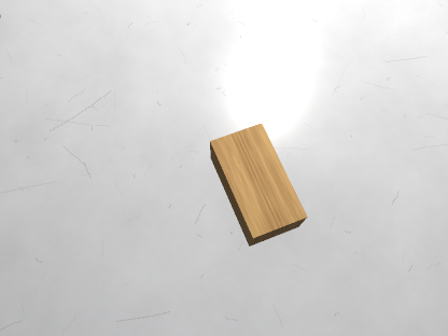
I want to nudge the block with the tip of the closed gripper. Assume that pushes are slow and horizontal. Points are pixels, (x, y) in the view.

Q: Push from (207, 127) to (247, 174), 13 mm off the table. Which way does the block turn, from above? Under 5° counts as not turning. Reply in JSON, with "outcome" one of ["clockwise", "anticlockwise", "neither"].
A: {"outcome": "neither"}
